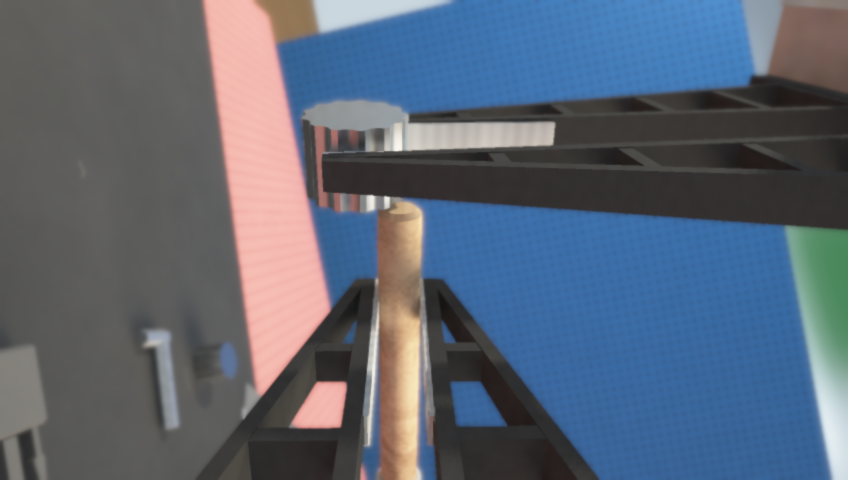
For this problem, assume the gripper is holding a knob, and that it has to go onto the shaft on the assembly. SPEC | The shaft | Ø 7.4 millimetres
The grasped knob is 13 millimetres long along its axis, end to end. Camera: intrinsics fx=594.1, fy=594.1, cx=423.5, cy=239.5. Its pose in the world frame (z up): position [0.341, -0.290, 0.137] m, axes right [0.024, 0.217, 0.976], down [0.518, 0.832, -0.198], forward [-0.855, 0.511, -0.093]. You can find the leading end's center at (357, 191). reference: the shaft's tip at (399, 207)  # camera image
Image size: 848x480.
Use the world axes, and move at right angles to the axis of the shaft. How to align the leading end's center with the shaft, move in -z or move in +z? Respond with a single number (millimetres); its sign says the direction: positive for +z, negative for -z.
7.1

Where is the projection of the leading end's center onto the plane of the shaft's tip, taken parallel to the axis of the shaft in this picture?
(357, 197)

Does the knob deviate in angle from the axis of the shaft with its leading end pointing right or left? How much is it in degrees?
Left, 0.2°

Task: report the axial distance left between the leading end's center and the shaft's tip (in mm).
1.2 mm

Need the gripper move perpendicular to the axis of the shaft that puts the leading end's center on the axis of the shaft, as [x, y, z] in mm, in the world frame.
[4.0, 1.4, 7.1]

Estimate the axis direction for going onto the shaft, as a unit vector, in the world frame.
[0.10, 0.97, -0.24]

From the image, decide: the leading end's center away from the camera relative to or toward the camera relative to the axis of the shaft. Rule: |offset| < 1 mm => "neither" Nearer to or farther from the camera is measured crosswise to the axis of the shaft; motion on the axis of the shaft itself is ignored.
Away

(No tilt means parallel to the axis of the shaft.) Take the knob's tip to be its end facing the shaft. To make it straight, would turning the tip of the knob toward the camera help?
Yes

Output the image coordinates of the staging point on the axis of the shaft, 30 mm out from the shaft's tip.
(400, 12)

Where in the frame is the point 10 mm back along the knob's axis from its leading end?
(355, 134)

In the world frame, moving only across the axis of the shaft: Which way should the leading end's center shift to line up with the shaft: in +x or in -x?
+x

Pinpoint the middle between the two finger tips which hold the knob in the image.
(325, 152)

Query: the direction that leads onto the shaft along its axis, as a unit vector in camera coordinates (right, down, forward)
[-0.02, 0.90, 0.43]

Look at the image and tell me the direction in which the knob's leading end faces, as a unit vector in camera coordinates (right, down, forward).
[-0.03, 0.88, 0.48]
